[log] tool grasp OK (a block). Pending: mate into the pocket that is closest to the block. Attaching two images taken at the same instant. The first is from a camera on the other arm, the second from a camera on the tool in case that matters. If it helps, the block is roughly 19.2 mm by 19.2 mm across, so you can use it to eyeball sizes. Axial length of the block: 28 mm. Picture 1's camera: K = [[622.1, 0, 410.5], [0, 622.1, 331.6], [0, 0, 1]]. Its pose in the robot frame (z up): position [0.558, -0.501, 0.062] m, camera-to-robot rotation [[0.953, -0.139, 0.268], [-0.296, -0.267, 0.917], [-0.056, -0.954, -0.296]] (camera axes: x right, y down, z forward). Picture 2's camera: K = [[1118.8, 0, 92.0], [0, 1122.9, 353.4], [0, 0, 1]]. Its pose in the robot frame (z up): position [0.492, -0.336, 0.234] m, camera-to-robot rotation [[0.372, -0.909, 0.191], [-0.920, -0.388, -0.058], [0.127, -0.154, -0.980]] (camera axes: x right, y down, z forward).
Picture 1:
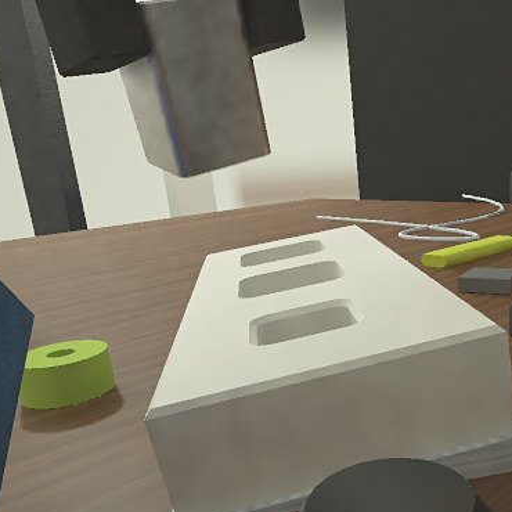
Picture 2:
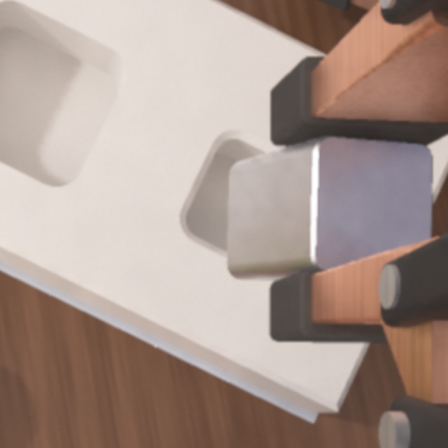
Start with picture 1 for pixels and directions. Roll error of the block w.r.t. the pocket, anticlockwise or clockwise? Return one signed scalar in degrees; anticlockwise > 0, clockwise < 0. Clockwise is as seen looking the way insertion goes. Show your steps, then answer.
Across its leading end, its midline runs from (162, 171) to (252, 146)
Matched to the pocket, that would run from (159, 165) to (258, 150)
So it's rolled about 25° anticlockwise
Final answer: 25
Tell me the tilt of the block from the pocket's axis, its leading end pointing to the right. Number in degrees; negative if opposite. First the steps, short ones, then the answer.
Leading end at (209, 158)
20 mm back along its center line: (181, 48)
If it were straight, that would be at (181, 49)
The difference has a component of 1.9 px to the right
At about 5.63 px/mm, that's 1.9 / 5.63 = 0.3 mm
Its tail end leans asin(0.3 / 20) = 1° that way, so its leading end points to the left
Final answer: -1
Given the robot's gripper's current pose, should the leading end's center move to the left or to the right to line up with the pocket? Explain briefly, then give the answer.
Leading end at (209, 158), pocket at (304, 320)
Gap along the axis ≈ 36.9 mm
Pushed straight in, it lands at (254, 332)
Its miss has a component of 51.2 px to the left
Scale that way ≈ 4.66 px/mm
Offset = 51.2 / 4.66 = 11.0 mm
Final answer: right
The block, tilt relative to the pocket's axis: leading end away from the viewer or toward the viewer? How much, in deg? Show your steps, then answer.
If it were straight, the block would be seen about 90° from end-on
It's seen about 76° from end-on
Its tail end leans 90 - 76 = 14° toward the viewer, so its leading end points away from the viewer
Final answer: 14° away
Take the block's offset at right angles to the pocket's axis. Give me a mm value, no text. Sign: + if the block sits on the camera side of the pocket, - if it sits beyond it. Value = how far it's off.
1.0
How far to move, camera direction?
1.0 mm away from the camera.
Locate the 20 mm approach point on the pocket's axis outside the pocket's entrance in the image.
(283, 231)
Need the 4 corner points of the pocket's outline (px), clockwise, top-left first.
(254, 318), (344, 298), (359, 321), (256, 345)
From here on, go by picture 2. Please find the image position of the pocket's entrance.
(252, 202)
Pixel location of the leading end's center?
(280, 222)
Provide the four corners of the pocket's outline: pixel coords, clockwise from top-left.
(226, 130), (323, 178), (278, 275), (180, 227)
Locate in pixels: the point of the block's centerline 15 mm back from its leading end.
(326, 215)
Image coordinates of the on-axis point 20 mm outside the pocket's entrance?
(277, 181)
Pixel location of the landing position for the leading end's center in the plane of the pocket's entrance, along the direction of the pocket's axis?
(234, 254)
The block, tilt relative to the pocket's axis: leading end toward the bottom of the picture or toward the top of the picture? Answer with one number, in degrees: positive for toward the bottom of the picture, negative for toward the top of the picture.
-5
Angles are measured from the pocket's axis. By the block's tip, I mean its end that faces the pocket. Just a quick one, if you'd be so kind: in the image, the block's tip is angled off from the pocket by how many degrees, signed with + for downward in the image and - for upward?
-5°
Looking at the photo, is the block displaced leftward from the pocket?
Yes
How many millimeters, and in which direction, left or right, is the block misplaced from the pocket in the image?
3.7 mm, left
